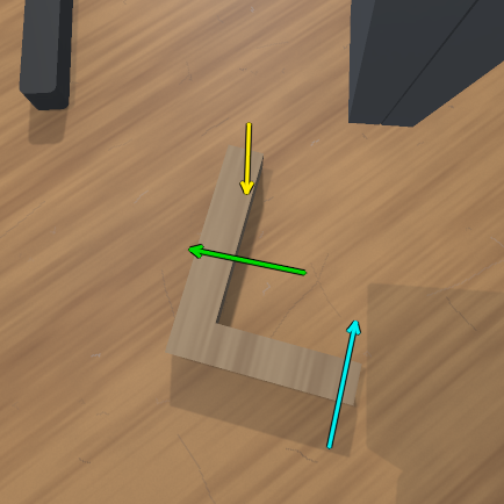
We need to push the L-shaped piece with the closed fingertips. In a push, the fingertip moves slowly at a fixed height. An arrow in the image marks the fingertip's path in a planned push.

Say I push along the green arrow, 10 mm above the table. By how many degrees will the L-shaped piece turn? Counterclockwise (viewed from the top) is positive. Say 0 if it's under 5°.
15
